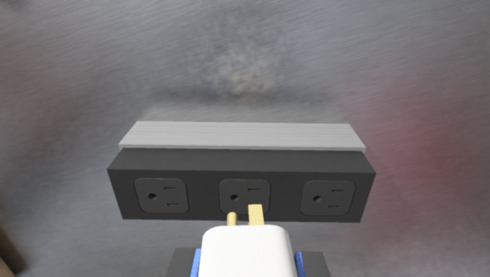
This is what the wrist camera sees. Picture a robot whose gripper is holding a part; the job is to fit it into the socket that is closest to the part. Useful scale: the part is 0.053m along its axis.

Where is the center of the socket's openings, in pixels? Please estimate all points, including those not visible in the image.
[244, 197]

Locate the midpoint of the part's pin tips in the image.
[244, 214]

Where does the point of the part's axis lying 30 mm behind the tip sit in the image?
[246, 271]

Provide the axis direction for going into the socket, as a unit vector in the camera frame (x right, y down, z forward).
[0.01, -0.51, 0.86]

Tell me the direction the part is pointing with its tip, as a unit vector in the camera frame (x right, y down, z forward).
[-0.04, -0.51, 0.86]

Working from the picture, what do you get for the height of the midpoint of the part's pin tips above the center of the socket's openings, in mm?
22.3 mm

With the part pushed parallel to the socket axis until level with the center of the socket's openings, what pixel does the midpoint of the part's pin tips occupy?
[244, 185]

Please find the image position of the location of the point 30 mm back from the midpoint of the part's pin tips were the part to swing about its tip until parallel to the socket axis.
[243, 271]

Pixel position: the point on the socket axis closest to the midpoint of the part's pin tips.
[244, 228]

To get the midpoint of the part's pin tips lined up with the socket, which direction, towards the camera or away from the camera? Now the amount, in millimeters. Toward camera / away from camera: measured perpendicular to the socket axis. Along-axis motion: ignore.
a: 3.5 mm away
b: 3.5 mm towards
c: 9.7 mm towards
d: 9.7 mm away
d

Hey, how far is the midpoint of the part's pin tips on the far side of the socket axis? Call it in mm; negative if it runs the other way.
-9.7

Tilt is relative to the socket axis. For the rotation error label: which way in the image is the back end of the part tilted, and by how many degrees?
Right, 3°

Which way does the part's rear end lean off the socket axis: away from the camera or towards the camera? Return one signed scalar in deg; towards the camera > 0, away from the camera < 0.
0
